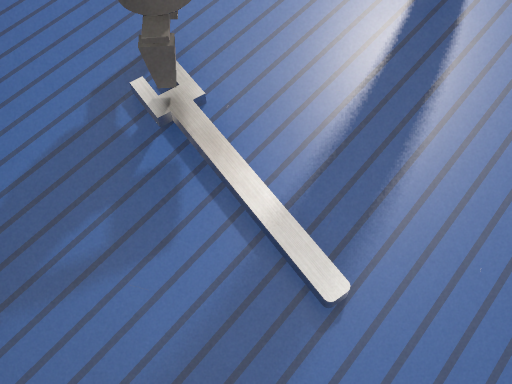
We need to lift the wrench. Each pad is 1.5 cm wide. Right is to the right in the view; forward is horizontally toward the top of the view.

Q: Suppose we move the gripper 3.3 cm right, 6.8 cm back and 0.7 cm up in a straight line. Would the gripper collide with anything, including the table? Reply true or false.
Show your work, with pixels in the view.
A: Path of the gripper's tip: (168, 49) to (201, 103)
Height above the table: 2.1 cm to 2.7 cm
Nothing is in the way.
Answer: false
